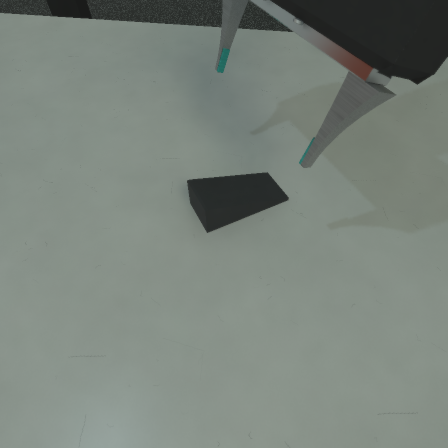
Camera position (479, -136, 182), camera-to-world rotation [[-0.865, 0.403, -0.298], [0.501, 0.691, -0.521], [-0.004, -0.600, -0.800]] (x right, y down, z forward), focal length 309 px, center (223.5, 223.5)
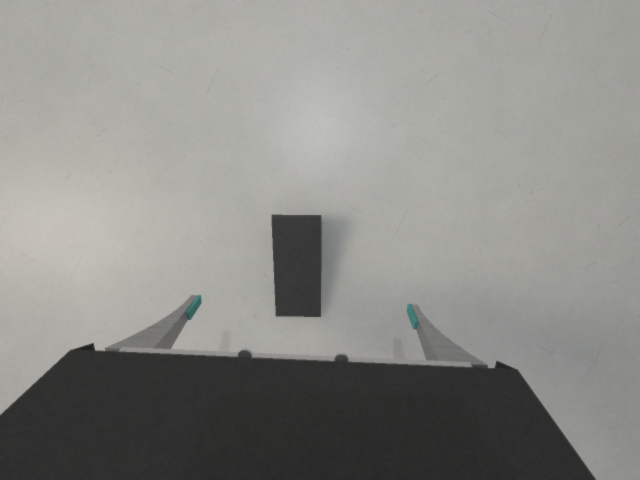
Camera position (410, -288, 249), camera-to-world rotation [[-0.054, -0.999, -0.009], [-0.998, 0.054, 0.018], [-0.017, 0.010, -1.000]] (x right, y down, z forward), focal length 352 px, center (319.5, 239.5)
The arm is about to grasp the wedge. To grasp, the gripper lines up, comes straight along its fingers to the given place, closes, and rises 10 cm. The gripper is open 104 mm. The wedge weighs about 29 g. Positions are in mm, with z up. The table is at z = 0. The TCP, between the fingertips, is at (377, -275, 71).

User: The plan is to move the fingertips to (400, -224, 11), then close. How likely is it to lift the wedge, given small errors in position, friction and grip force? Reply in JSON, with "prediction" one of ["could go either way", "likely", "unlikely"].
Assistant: {"prediction": "unlikely"}

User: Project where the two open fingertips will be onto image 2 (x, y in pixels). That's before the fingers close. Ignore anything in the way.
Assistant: (156, 253) and (309, 259)

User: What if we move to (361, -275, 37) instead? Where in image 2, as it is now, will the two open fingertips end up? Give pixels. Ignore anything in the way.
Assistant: (222, 316) and (395, 323)

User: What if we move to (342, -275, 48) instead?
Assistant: (219, 353) and (400, 361)
